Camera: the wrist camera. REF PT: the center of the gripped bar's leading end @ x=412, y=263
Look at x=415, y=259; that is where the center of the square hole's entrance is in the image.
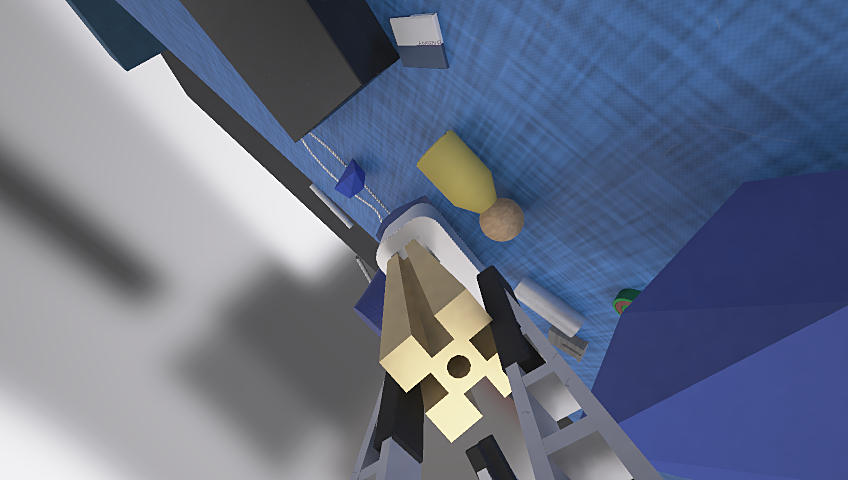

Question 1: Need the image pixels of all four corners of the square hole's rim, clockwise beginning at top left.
x=390, y=257, x=418, y=235, x=440, y=261, x=413, y=282

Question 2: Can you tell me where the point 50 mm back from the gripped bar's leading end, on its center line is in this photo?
x=418, y=278

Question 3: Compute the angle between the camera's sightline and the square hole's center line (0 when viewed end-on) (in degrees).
20.1°

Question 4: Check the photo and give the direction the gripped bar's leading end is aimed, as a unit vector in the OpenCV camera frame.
[-0.06, -0.08, 0.99]

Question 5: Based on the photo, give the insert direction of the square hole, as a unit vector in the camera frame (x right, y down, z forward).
[0.02, -0.31, 0.95]

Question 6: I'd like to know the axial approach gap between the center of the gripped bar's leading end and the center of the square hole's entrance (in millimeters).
9 mm

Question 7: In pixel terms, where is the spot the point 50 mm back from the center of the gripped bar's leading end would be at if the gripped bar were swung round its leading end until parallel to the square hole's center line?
x=408, y=303

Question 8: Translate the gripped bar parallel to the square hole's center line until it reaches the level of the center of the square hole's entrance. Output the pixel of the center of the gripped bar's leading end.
x=412, y=258

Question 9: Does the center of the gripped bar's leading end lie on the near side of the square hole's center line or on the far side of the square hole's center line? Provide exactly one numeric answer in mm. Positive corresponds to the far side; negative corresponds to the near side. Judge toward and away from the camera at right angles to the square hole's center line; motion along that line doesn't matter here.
-1

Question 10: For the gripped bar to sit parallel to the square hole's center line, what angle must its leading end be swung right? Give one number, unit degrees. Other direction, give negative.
4.2

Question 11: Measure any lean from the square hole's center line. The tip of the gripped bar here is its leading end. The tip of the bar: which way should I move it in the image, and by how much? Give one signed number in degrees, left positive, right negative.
-4.2°

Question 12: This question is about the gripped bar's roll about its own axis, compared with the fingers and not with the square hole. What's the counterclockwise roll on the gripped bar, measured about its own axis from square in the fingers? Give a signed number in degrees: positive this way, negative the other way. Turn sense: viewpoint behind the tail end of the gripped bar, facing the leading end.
1.1

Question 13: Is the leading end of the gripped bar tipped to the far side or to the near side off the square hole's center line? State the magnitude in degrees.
Far side, 13.4°

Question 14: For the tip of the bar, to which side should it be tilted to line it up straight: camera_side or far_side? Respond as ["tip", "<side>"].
["tip", "camera_side"]

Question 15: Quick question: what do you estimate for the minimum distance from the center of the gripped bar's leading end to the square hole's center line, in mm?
2 mm
